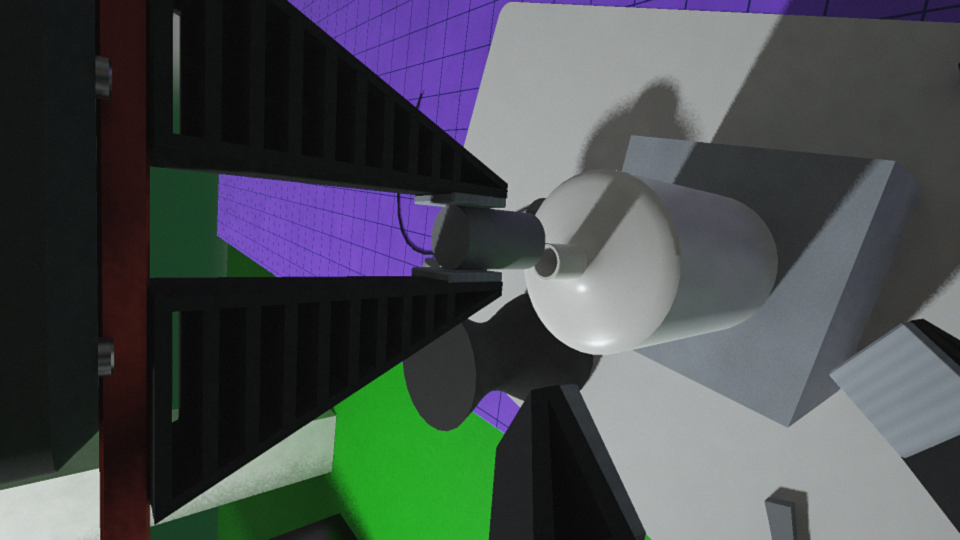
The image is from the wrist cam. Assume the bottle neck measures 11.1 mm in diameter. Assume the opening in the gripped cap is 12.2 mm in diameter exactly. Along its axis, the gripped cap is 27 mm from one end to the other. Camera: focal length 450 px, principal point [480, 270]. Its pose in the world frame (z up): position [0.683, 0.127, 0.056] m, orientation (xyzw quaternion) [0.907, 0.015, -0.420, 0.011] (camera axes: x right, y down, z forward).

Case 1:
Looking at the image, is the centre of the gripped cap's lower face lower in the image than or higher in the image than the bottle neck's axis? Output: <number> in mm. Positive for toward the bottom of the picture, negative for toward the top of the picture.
-5.9
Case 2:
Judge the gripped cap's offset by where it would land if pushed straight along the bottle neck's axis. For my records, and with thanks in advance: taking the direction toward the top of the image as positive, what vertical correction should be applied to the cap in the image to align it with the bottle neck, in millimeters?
-5.9 mm
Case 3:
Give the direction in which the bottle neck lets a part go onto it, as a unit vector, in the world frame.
[0.00, 0.00, -1.00]
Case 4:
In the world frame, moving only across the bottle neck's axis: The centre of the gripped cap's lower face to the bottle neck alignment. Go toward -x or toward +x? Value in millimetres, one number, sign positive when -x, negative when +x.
-1.7
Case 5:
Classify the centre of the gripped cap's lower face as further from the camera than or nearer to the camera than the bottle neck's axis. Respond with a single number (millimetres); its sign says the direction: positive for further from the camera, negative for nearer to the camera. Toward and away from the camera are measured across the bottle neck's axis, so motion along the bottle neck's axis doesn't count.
+1.8
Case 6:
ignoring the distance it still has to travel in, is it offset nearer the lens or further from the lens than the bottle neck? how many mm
further from the lens, 1.8 mm
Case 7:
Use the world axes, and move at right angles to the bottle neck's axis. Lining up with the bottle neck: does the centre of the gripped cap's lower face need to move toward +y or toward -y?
-y
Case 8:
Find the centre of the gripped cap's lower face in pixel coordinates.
[524, 241]
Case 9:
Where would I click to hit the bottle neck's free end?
[545, 261]
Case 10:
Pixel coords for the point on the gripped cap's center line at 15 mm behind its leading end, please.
[485, 239]
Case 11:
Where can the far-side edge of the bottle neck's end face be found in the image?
[531, 261]
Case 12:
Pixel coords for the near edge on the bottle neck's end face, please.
[560, 262]
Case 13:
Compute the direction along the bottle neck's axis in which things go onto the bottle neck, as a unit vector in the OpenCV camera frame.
[0.76, -0.01, 0.65]
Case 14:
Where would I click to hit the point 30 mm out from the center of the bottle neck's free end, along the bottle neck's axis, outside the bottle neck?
[465, 261]
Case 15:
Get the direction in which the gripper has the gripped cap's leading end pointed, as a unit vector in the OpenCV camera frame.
[0.76, -0.01, 0.65]
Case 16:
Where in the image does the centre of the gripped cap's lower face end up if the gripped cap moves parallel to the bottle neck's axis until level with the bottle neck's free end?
[541, 241]
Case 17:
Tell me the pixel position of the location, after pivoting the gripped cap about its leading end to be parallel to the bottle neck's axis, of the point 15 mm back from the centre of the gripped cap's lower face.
[485, 239]
